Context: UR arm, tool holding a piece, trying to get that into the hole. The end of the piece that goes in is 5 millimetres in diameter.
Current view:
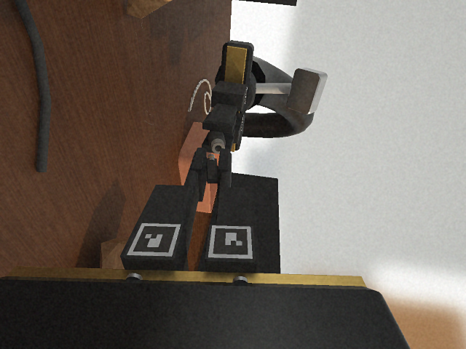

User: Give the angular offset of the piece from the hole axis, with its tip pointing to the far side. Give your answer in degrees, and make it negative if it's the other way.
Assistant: 1
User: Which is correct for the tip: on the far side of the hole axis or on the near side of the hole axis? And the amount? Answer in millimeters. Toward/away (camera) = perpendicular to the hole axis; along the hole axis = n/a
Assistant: near side, 2 mm
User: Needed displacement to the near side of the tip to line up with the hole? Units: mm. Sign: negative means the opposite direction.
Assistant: -2
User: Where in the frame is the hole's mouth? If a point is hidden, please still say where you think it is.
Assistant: (218, 148)
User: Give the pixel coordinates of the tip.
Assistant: (211, 156)
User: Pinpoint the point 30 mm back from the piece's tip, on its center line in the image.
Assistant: (212, 180)
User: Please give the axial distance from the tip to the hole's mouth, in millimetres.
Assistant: 14 mm
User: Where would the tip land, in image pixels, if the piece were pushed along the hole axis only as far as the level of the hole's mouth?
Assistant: (210, 147)
